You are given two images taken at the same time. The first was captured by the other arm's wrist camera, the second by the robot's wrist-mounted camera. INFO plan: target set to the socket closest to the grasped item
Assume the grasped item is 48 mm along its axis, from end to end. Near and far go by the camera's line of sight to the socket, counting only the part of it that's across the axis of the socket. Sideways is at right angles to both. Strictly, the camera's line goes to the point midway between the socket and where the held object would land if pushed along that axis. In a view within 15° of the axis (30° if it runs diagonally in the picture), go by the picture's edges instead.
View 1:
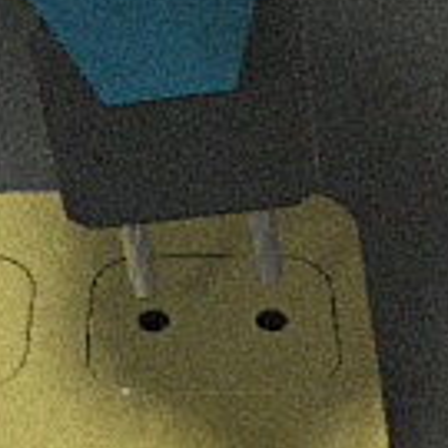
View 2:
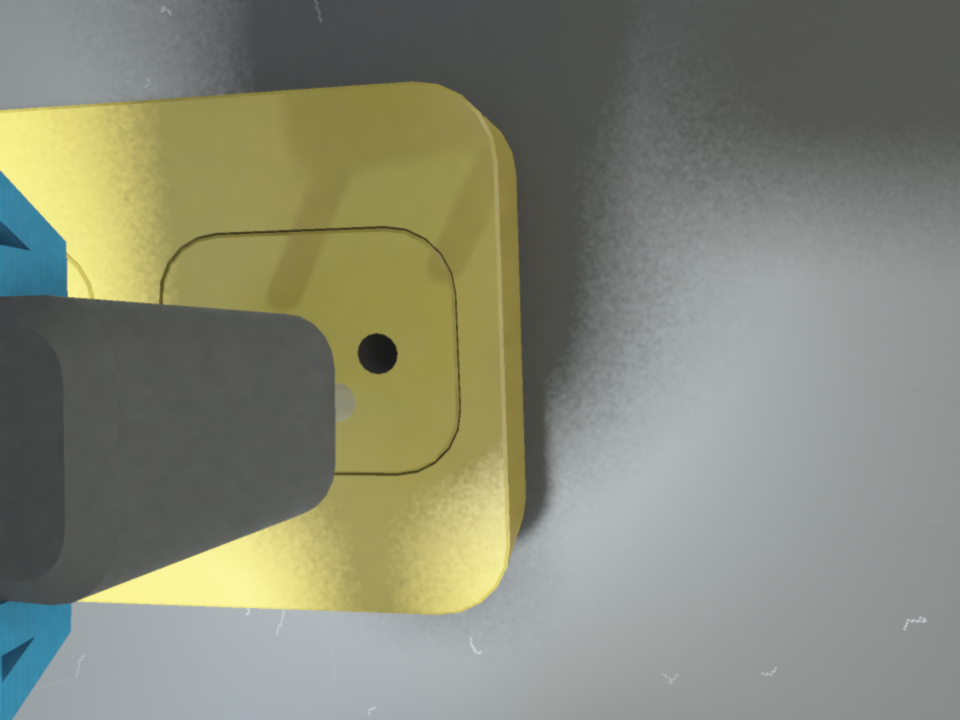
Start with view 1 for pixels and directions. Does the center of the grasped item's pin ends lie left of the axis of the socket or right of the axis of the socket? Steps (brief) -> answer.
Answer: Tip at (207, 285), socket at (212, 320)
Gap along the axis ≈ 11.2 mm
Pushed straight in, it lands at (207, 337)
Its miss has a component of 5.5 px left
Scale that way ≈ 6.25 px/mm
Offset = 5.5 / 6.25 = 0.9 mm
Final answer: left

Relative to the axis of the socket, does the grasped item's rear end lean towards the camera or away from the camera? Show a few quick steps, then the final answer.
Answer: Tip at (207, 285)
30 mm back along its center line: (180, 111)
If it were straight, that would be at (209, 125)
The difference has a component of 16.3 px away from the camera
At about 4.18 px/mm, that's 16.3 / 4.18 = 3.9 mm
Its rear end leans asin(3.9 / 30) = 7° that way, so its tip points towards the camera
Final answer: away

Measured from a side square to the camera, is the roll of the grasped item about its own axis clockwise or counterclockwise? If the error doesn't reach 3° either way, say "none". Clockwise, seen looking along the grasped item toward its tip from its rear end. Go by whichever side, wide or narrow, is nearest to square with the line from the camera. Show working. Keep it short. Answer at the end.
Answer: Across its tip, its midline runs from (133, 293) to (283, 277)
Square to the camera, that would run from (133, 297) to (282, 273)
So it's rolled about 5° clockwise
Final answer: clockwise

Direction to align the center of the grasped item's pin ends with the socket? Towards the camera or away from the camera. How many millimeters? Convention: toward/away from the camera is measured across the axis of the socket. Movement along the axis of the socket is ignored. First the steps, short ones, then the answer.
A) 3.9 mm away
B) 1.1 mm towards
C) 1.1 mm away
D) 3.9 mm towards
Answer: View 1: tip at (207, 285), socket at (212, 320)
View 2: tip at (266, 401), socket at (307, 354)
Let g be the gap along the axis, d the offset away from view 1's camera, and s the offset to the right in view 1
s ≈ -0.9 mm
In view 1 it looks 5.3 mm out along the axis: 0.72 g + 0.7 d = 5.3
In view 2 it looks 3.3 mm across the axis (down is positive): -0.93 d + 0.36 s = 3.3
Solving: g = 11.1 mm, d = -3.9 mm
Final answer: A

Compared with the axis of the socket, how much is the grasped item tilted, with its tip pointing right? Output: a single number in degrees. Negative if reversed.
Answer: 8

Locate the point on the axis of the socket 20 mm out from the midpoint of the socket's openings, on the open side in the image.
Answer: (214, 224)

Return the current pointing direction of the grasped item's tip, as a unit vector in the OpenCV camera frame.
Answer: [0.15, 0.80, 0.58]

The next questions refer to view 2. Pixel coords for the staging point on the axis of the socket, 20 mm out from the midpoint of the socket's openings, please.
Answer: (238, 381)

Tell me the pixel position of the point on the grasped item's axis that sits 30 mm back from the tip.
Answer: (71, 422)

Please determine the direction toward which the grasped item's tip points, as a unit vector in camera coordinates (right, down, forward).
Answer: [0.29, -0.01, 0.96]

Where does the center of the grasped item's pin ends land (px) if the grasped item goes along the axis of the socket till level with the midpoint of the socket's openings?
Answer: (301, 384)

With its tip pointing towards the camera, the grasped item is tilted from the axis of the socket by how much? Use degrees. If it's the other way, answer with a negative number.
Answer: 5

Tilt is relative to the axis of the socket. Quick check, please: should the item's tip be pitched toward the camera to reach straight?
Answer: No

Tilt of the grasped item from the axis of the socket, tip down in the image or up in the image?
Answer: down

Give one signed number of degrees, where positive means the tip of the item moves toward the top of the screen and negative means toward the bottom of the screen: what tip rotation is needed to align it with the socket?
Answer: 10
